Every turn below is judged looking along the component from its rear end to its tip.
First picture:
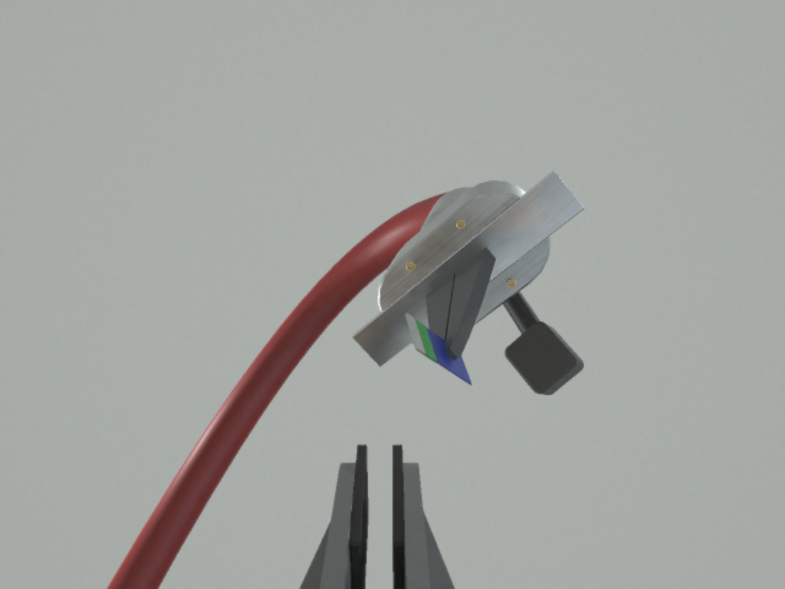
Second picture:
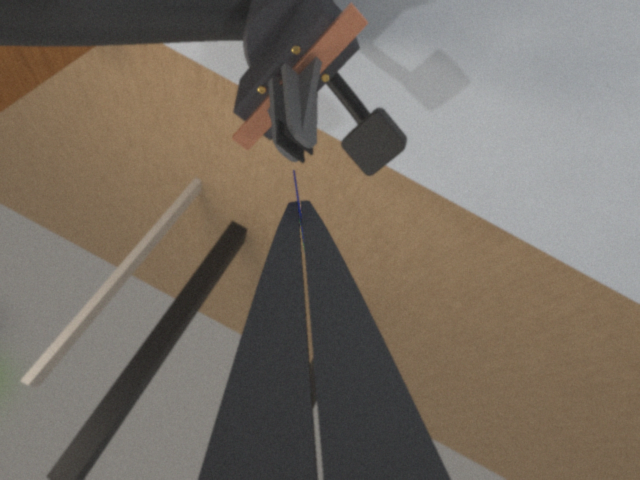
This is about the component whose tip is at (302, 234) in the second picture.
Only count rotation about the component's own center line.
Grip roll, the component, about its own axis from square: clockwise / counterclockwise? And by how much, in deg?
3 degrees counterclockwise
